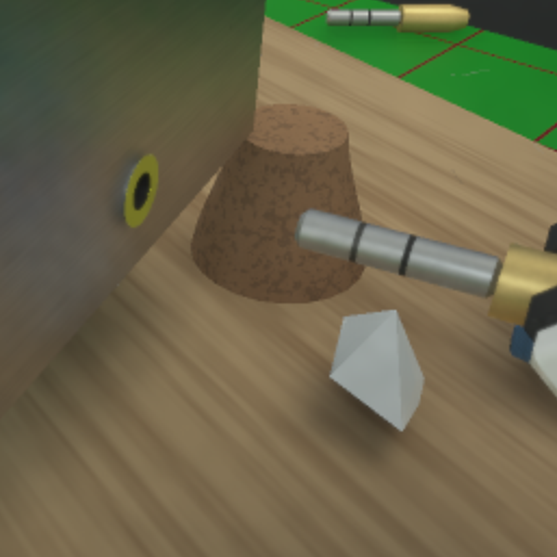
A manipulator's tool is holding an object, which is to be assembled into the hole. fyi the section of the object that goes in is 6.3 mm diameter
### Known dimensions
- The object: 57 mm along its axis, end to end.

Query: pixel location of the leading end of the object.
(299, 226)
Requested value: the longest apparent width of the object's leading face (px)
28 px
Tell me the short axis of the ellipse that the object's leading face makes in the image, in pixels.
6 px
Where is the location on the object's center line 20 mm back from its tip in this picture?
(428, 261)
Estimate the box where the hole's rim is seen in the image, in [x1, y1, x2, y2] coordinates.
[132, 171, 150, 210]
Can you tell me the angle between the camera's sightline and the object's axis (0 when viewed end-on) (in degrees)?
78°
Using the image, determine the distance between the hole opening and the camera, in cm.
15.1 cm
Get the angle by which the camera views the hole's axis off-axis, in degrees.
68°
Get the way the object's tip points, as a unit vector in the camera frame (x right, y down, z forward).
[-0.88, -0.28, 0.38]
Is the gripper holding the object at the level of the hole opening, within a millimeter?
No
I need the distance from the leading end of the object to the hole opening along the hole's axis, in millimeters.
27.2 mm
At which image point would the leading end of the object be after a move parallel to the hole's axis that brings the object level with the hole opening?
(145, 185)
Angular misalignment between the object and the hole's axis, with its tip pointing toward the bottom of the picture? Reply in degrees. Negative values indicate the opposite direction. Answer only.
0
